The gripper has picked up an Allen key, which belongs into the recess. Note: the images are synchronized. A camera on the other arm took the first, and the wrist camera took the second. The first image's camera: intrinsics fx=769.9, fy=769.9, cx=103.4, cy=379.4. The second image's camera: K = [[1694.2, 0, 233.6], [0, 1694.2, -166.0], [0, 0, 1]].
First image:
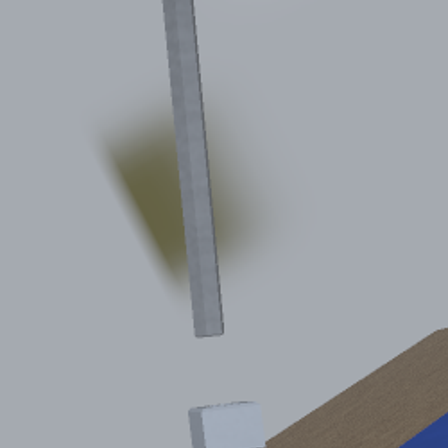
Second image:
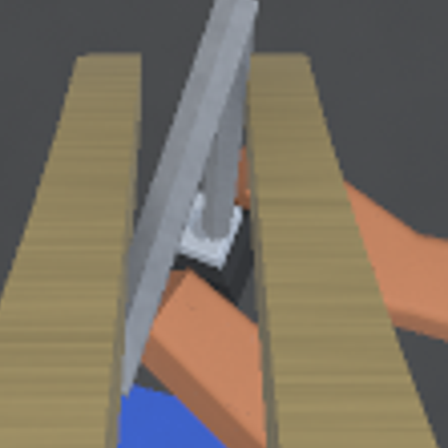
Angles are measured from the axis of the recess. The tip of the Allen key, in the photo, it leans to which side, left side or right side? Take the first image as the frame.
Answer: left

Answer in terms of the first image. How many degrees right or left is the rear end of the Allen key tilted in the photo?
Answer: 1.8° right.

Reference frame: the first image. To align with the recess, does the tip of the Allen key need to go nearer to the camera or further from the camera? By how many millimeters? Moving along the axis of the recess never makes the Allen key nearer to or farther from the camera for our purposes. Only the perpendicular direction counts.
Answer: Further, 3 mm

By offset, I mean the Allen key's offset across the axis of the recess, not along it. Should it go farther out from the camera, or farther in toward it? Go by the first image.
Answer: Farther out from the camera, 3 mm.

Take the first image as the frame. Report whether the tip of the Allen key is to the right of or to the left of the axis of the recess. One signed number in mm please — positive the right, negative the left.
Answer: 0

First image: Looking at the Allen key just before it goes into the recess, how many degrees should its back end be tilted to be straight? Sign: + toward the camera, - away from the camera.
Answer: -5.1°

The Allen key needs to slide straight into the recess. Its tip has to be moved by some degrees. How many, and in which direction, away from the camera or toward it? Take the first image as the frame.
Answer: 5.1 degrees, toward the camera.

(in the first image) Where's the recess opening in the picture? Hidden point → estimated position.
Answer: (222, 404)

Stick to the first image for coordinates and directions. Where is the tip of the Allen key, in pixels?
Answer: (209, 336)

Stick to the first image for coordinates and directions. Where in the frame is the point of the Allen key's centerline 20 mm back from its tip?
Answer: (193, 163)

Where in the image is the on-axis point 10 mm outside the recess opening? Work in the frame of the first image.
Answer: (212, 322)

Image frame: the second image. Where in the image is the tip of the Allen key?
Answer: (217, 226)

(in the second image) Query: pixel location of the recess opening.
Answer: (204, 223)

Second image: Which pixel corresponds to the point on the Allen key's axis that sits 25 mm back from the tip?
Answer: (220, 181)

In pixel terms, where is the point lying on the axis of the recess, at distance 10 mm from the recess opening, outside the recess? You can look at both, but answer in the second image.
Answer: (197, 204)

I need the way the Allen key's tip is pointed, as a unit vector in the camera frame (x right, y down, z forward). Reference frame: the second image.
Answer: [-0.02, 0.41, 0.91]

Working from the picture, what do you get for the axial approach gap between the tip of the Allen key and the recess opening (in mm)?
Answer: 8 mm

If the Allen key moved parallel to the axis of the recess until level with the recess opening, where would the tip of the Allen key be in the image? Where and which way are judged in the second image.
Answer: (222, 241)

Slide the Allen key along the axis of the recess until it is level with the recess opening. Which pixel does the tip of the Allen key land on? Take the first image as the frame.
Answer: (218, 406)
